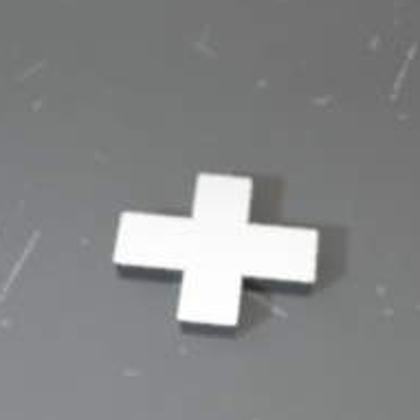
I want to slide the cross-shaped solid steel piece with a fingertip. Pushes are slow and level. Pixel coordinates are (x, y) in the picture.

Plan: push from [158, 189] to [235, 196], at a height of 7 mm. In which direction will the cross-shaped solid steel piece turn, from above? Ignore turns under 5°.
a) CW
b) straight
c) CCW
a

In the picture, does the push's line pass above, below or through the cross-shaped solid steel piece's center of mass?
Above it
